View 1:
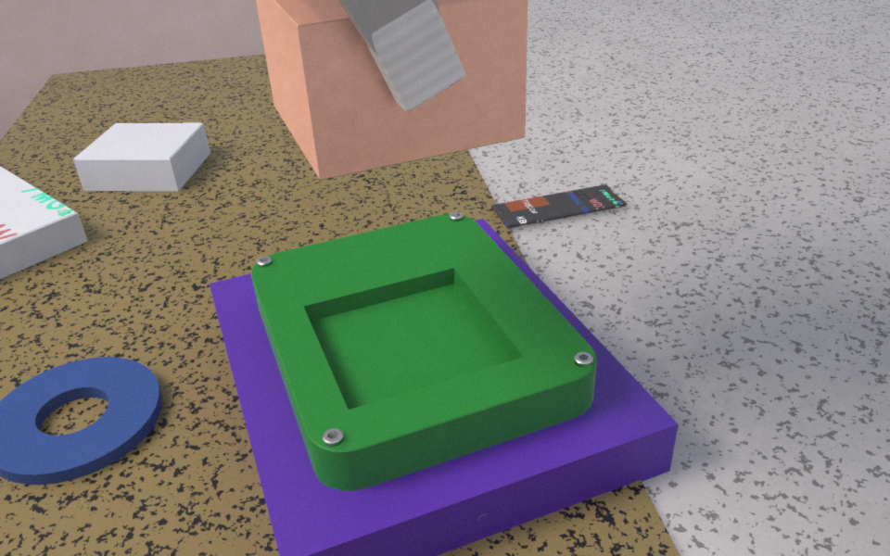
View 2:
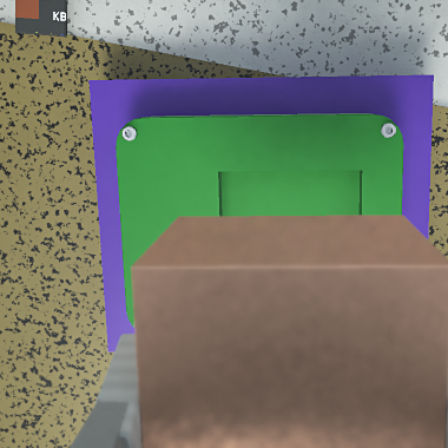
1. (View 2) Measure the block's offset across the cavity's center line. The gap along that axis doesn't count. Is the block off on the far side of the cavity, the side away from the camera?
No
